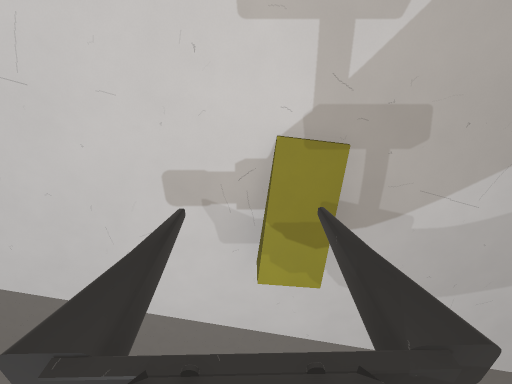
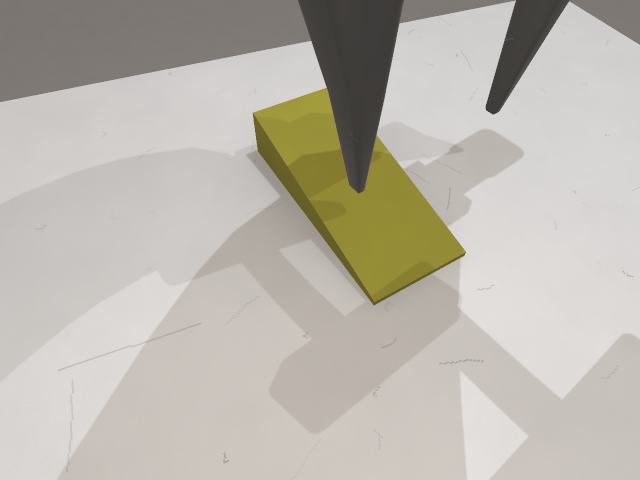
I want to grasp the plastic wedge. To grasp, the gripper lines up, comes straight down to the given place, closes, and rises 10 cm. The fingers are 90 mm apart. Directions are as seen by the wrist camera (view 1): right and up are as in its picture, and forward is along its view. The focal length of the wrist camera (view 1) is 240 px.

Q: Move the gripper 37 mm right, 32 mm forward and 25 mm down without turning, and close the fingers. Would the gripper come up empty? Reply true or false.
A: false

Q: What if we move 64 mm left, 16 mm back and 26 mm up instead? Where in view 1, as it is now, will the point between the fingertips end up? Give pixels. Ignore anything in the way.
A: (146, 171)

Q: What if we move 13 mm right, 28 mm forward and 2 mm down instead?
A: (268, 211)

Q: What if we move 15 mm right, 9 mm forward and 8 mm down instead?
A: (272, 221)
